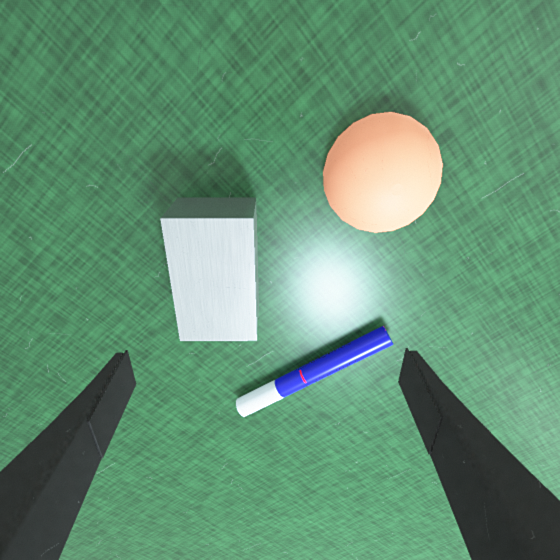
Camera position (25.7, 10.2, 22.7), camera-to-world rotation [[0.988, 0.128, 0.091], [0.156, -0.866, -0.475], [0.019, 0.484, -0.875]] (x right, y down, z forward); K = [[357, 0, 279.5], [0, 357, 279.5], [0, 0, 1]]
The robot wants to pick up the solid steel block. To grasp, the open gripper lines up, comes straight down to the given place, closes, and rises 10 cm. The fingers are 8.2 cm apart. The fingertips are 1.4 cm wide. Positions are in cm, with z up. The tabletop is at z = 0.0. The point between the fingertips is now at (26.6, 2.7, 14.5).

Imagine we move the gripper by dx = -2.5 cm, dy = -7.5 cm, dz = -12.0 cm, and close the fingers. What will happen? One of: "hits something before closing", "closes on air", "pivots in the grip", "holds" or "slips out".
pivots in the grip
